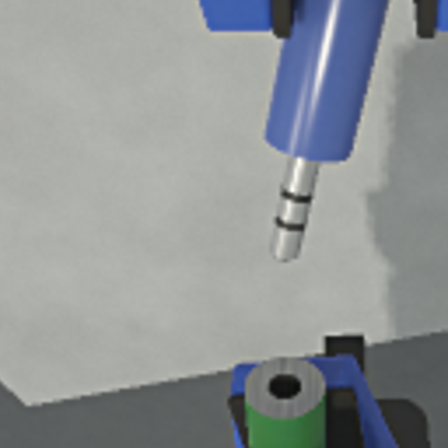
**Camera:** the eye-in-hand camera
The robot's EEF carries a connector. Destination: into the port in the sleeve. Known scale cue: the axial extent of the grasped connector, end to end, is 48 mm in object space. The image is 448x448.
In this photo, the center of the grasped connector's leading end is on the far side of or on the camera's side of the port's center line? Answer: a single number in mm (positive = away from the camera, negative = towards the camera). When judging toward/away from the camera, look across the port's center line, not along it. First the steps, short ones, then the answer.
Tip at (283, 256), port at (284, 386)
Gap along the axis ≈ 18.7 mm
Pushed straight in, it lands at (287, 367)
Its miss has a component of 19.5 px away from the camera
Scale that way ≈ 5.95 px/mm
Offset = 19.5 / 5.95 = 3.3 mm
Answer: 3.3
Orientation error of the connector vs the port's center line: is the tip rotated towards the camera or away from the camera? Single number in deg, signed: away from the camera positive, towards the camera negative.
-11
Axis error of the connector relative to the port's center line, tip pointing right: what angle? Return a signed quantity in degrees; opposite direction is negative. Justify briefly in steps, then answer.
Tip at (283, 256)
20 mm back along its center line: (320, 90)
If it were straight, that would be at (276, 101)
The difference has a component of 44.6 px right
At about 9.9 px/mm, that's 44.6 / 9.9 = 4.5 mm
Its tail end leans asin(4.5 / 20) = 13° that way, so its tip points left
Answer: -13
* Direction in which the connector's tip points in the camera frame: [-0.23, 0.87, 0.45]
